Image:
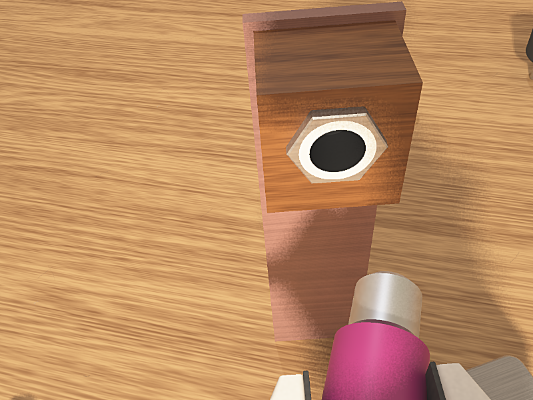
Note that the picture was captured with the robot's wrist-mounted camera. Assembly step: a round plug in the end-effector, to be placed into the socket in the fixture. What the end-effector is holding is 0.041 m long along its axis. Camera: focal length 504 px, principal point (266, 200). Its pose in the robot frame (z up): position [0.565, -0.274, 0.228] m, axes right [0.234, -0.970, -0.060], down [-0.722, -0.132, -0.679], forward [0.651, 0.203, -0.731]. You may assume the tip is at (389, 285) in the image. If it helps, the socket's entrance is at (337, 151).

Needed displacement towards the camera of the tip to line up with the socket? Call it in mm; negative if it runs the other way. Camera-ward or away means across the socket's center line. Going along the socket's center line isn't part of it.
9
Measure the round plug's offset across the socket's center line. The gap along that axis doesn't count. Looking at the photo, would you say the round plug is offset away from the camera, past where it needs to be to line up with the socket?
Yes
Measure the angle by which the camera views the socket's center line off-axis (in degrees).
43 degrees
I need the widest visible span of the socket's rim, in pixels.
57 px
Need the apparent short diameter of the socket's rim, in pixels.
41 px
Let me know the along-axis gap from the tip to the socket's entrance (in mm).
32 mm
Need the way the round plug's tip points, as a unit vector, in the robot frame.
[1.00, -0.04, -0.01]
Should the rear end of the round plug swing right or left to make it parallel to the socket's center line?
Right
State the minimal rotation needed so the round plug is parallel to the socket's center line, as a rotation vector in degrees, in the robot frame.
[0, 0, 18]
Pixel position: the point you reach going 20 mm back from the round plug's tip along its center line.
(376, 379)
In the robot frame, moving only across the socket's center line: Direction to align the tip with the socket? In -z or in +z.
+z
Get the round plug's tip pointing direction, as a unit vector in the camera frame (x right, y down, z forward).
[0.27, -0.71, 0.65]
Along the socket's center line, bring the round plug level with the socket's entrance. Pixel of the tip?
(361, 173)
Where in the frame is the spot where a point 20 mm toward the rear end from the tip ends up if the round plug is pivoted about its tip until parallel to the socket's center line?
(413, 382)
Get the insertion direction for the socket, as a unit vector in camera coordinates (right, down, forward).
[-0.04, -0.73, 0.68]
